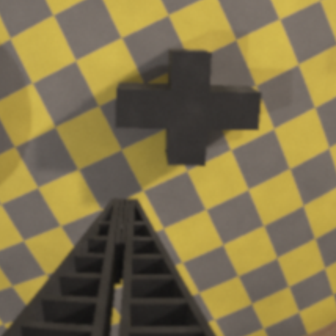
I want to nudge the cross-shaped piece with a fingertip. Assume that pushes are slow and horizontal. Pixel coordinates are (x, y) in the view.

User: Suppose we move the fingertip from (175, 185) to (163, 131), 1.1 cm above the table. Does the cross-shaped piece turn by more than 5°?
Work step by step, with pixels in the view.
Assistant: In the view, it goes mostly up.
The center of mass is at (186, 105).
The push's line passes left of the center of mass.
Pushing up, left of the center of mass, turns it clockwise.
Answer: Yes
